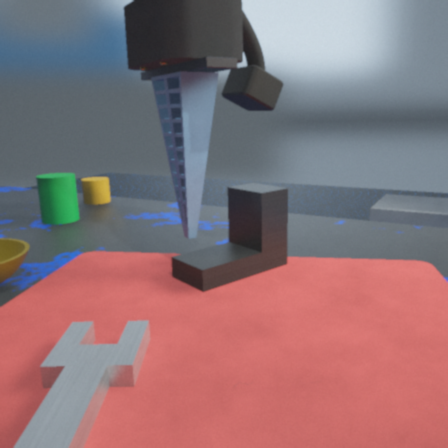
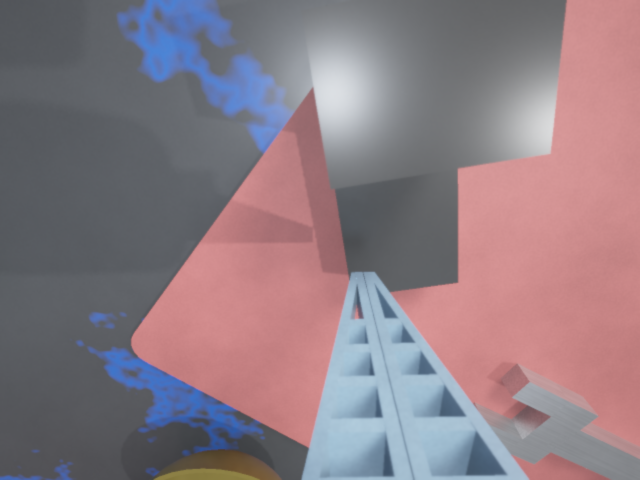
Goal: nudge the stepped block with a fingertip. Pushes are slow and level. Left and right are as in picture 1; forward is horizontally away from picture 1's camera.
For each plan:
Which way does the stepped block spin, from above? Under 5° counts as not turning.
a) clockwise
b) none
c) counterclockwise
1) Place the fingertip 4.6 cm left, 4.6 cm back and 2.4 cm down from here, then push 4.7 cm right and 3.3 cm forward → b
